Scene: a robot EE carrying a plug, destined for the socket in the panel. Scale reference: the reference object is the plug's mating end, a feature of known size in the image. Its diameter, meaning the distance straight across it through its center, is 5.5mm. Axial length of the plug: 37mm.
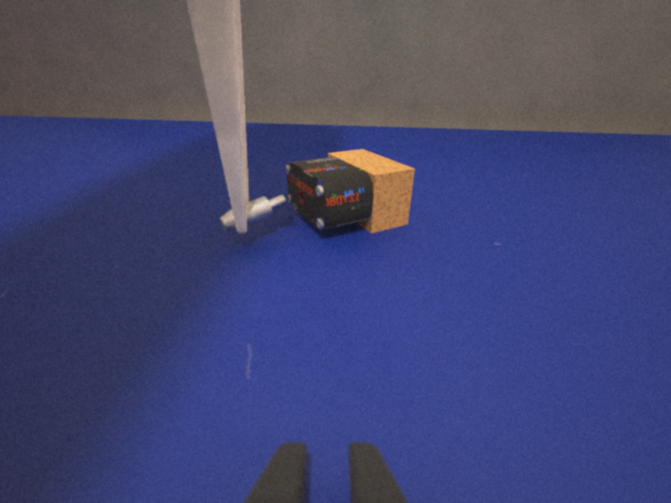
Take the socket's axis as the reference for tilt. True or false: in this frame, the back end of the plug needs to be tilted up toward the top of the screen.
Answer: True
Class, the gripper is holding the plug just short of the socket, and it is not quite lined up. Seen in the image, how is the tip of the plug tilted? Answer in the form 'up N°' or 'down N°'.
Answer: up 12°
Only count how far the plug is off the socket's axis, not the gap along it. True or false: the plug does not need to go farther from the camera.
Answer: False
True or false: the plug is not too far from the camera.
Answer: True
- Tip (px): (284, 198)
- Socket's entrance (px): (301, 197)
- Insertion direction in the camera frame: [0.88, -0.23, 0.42]
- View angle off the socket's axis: 68 deg
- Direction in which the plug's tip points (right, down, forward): [0.81, -0.43, 0.40]
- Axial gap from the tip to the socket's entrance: 12.0 mm
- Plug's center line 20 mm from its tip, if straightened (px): (249, 204)
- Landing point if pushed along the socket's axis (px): (304, 195)
